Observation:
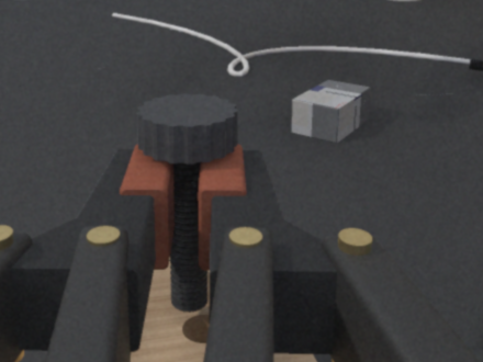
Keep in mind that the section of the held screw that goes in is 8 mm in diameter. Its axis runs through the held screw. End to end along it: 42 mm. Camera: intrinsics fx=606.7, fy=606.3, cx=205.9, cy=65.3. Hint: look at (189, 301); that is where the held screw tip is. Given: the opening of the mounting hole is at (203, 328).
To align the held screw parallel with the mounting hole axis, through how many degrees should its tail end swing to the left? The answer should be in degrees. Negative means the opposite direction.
0
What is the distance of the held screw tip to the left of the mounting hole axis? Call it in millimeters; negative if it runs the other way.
3
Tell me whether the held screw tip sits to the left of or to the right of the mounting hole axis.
Left
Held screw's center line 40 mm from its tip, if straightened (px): (187, 120)
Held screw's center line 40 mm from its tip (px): (187, 120)
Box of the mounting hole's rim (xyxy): [182, 314, 224, 343]
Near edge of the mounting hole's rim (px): (203, 343)
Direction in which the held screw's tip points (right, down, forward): [0.00, 0.97, 0.26]
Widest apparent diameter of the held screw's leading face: 37 px
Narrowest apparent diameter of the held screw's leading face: 23 px
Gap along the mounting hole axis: 5 mm
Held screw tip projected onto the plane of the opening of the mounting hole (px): (189, 319)
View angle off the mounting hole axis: 52°
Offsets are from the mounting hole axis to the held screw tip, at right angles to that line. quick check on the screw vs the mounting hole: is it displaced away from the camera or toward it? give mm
away from the camera, 3 mm
